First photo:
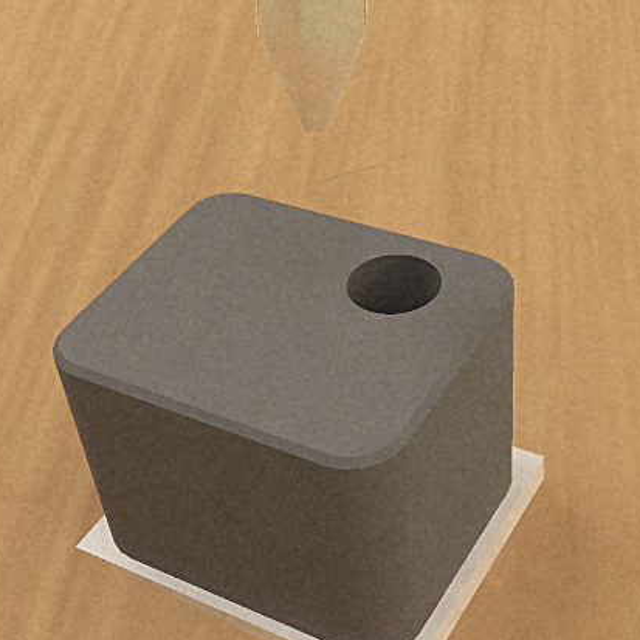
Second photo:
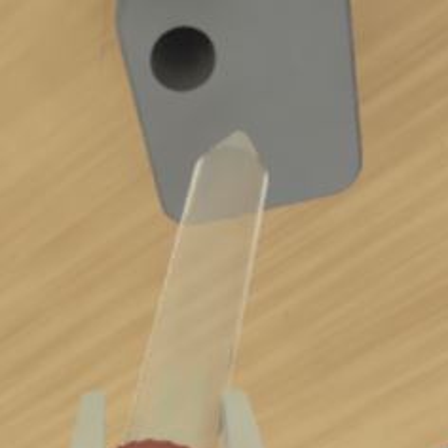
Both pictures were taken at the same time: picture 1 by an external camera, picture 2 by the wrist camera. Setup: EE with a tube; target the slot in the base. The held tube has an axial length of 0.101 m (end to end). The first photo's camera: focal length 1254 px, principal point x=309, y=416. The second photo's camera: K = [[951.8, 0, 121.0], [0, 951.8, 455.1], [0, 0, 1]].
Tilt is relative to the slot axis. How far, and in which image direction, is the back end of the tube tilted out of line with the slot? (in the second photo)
13° to the left
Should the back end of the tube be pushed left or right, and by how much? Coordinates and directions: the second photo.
Right, 13°
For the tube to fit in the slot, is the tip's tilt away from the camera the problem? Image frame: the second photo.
No
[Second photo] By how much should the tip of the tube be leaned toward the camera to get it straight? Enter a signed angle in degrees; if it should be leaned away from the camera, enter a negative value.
-5°
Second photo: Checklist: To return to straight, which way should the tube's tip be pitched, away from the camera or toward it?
The tip should be pitched 5° away from the camera.
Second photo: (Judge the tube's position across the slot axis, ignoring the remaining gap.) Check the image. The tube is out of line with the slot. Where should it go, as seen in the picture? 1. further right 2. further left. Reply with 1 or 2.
2
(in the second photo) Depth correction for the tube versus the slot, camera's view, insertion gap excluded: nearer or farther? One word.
nearer
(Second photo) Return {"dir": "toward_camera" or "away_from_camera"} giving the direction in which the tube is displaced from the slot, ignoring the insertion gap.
{"dir": "away_from_camera"}
